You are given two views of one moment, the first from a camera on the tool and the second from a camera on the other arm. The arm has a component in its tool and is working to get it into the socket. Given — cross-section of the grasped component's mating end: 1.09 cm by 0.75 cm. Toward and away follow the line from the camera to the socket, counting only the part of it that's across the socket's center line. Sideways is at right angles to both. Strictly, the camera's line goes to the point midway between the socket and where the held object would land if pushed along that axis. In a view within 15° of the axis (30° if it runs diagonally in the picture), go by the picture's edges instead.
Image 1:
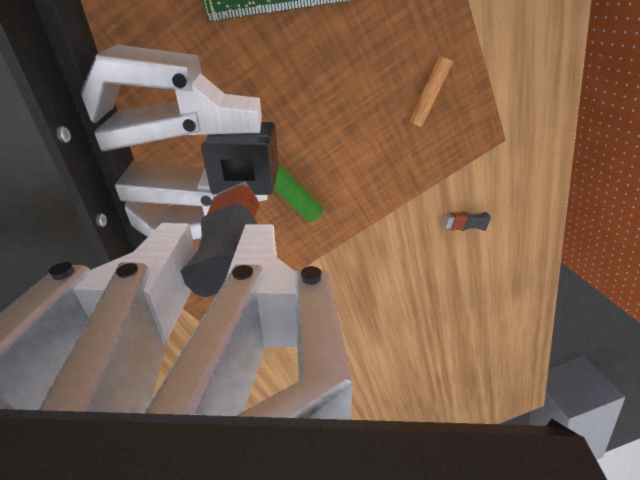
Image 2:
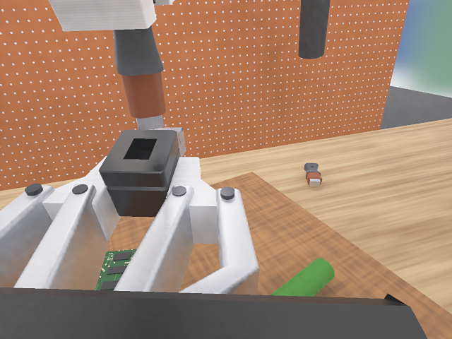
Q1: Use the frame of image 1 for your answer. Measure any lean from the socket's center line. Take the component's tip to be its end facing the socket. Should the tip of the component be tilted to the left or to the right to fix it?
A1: The tip should be tilted to the right.

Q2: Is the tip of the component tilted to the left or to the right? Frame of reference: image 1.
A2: The tip is tilted to the left.

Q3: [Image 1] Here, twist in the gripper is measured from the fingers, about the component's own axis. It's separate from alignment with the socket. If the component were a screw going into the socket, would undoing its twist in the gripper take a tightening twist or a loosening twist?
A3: It would take a tightening twist of 24.4 degrees.

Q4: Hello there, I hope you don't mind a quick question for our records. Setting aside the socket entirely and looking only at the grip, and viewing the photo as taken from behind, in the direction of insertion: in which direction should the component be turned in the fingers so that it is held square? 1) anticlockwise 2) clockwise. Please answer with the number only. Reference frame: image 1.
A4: 2

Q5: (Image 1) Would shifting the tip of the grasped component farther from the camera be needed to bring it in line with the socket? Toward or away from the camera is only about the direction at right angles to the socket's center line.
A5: no

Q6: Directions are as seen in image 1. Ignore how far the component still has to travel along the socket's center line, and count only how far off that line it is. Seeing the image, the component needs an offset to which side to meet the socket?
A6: The left

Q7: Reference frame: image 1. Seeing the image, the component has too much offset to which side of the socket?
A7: The right

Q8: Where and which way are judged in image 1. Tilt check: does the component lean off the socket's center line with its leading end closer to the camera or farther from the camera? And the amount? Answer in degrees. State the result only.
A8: 1.4° closer

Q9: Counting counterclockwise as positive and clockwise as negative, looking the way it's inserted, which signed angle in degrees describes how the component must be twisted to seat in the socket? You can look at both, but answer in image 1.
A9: -24.5°

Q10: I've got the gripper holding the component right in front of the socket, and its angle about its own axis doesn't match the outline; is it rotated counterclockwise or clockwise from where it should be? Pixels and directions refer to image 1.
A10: It's rotated 24.5° counterclockwise from where it should be.

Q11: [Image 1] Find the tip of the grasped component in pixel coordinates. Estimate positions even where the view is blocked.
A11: (238,194)

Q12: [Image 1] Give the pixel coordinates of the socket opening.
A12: (238,170)

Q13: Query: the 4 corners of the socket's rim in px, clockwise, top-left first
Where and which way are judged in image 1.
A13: (220,159), (252,159), (255,180), (224,180)

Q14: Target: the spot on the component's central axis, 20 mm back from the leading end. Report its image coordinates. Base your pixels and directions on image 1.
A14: (227,227)

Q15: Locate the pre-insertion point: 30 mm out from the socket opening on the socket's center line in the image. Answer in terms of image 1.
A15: (219,213)

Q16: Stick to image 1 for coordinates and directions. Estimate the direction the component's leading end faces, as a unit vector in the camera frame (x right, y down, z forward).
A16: [-0.01, -0.63, 0.78]

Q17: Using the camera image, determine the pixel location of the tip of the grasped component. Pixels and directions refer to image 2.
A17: (148,121)

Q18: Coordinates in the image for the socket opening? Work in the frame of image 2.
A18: (141,148)

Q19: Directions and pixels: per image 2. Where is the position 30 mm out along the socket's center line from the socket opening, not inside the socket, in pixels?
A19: (116,59)

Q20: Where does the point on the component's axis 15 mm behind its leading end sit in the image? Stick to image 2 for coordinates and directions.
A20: (140,75)

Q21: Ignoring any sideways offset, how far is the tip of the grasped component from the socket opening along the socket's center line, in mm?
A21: 10 mm

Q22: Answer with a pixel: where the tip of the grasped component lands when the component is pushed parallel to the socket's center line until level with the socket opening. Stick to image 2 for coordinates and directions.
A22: (154,146)

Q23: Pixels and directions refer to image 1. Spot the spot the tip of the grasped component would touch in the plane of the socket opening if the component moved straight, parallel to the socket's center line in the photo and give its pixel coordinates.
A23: (243,181)

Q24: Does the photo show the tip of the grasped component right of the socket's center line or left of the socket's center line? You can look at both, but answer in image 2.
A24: right
